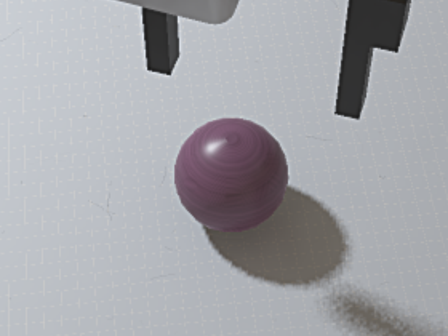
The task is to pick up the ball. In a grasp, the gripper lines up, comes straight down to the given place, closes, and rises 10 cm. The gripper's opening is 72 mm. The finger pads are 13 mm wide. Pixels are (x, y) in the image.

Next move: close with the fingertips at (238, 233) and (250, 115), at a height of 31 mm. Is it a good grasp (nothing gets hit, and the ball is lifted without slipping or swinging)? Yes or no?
Yes
